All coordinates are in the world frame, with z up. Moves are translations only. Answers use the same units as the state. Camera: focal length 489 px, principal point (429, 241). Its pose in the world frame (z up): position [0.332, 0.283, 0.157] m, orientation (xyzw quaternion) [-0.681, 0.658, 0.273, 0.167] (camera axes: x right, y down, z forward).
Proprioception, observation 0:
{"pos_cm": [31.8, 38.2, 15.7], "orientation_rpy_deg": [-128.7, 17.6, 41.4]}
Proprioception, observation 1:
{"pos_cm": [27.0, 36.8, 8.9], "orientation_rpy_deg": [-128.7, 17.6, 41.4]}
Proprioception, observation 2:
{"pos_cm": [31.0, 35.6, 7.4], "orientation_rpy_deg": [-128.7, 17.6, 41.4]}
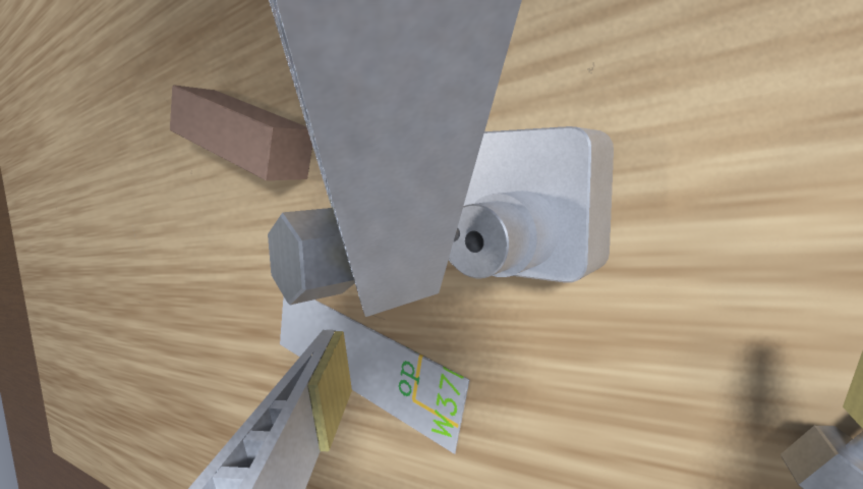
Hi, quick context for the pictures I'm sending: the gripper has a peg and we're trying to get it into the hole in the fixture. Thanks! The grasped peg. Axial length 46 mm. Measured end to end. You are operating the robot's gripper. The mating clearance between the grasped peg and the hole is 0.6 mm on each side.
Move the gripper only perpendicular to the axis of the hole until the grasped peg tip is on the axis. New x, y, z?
[30.7, 35.3, 7.4]
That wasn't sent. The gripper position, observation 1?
[27.0, 36.8, 8.9]
